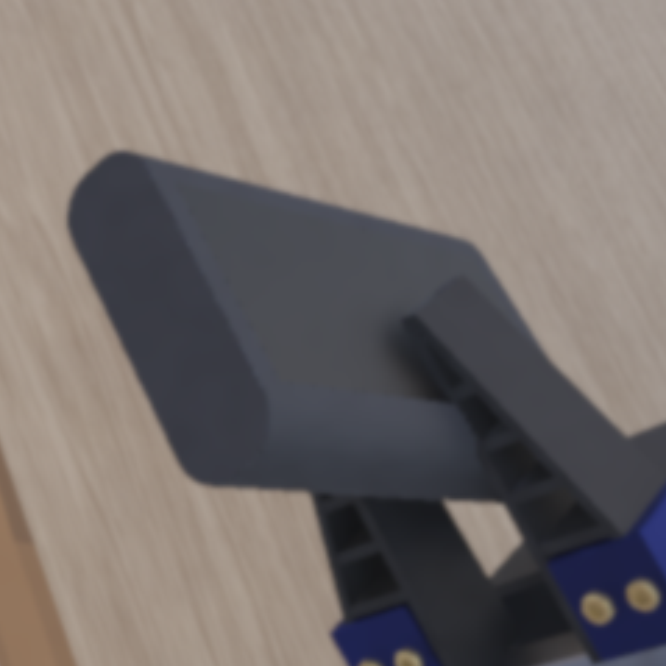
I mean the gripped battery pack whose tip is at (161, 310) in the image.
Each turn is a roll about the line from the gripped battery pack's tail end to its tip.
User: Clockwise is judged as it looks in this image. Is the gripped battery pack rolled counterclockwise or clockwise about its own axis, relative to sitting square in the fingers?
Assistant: counterclockwise
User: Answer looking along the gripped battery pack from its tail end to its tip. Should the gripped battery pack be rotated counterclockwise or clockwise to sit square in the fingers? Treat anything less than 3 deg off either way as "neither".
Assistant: counterclockwise
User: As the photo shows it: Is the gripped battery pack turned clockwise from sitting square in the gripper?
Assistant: no
